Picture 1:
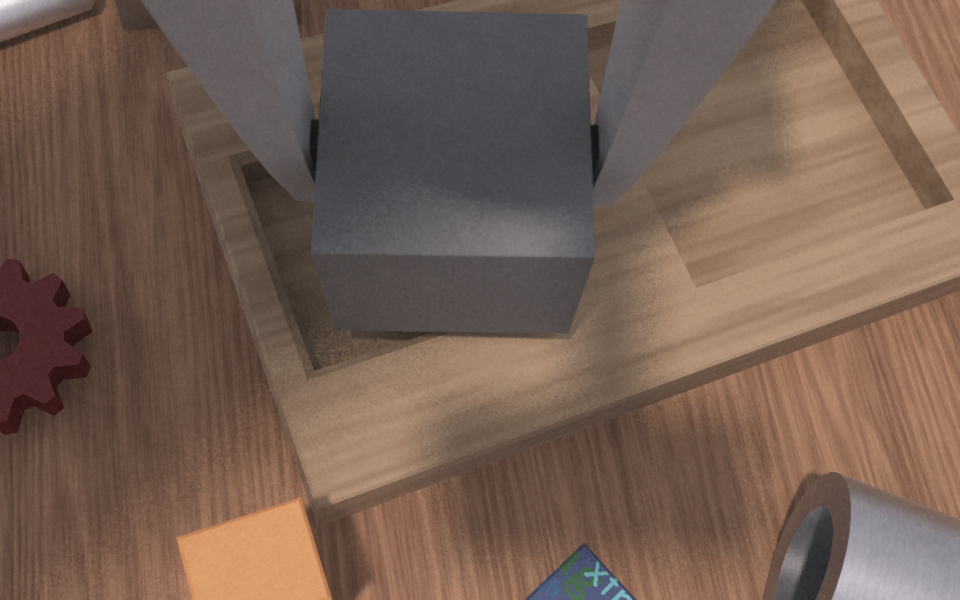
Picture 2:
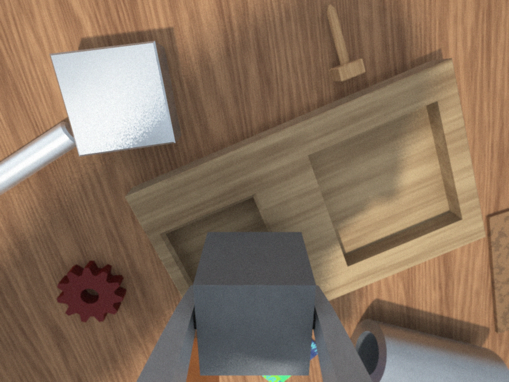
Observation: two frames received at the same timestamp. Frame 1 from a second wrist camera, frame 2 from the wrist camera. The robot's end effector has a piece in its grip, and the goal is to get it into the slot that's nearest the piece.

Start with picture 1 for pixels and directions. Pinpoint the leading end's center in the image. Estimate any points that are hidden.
(453, 224)

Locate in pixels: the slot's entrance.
(388, 227)

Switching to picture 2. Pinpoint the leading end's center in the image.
(254, 271)

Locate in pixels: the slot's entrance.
(228, 256)

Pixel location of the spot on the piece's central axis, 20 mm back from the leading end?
(254, 297)

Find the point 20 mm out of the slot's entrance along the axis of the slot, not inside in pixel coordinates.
(229, 276)

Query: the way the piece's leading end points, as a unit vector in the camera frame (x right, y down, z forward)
[0.00, -0.36, 0.93]

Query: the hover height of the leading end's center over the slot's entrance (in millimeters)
10.4

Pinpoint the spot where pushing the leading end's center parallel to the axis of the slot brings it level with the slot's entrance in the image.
(252, 261)

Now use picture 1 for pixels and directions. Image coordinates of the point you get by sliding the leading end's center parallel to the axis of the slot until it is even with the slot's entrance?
(448, 246)

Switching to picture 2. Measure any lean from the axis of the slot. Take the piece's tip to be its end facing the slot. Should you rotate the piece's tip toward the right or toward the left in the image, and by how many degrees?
Toward the left, 6°

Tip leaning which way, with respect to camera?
Toward the camera.

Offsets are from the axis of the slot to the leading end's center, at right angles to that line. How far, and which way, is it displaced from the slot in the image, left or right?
12.5 mm right

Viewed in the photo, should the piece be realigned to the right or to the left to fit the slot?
Left

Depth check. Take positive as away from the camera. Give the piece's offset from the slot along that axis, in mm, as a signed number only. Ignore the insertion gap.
+5.0

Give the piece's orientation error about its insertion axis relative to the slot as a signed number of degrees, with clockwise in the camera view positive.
22°

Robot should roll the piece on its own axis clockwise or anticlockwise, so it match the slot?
anticlockwise

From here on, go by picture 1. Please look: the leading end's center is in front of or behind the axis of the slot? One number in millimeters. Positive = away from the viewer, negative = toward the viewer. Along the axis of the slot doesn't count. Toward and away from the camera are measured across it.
-2.0

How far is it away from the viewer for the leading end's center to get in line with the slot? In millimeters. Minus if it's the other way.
2.0
